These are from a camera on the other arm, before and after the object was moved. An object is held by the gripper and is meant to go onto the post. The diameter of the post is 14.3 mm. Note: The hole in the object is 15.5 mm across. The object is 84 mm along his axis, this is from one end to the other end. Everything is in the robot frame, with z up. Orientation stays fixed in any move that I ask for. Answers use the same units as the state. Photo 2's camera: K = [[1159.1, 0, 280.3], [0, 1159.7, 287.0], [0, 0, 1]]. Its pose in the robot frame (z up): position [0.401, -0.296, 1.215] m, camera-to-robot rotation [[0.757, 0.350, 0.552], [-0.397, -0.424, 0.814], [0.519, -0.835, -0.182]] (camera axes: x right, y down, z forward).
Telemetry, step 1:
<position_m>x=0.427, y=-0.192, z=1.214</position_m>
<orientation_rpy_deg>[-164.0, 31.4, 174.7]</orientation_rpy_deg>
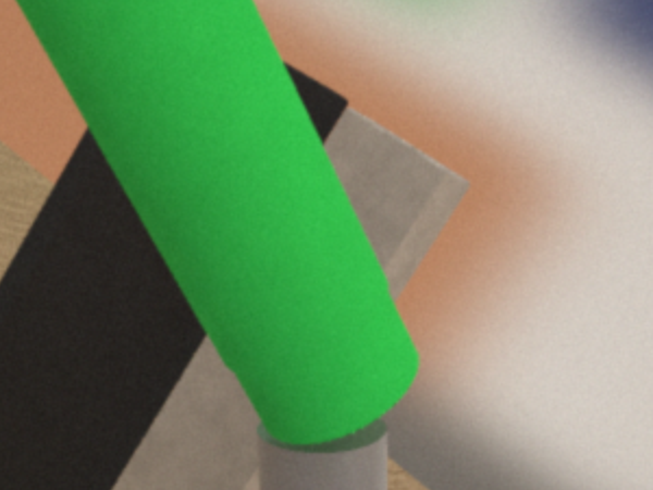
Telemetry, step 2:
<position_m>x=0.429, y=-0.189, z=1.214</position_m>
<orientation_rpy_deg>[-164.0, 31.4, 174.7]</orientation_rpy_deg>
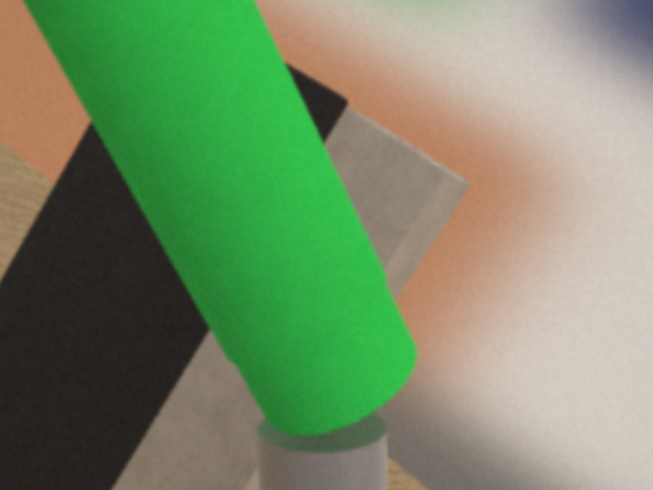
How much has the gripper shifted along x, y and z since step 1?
x=0.002, y=0.003, z=0.000
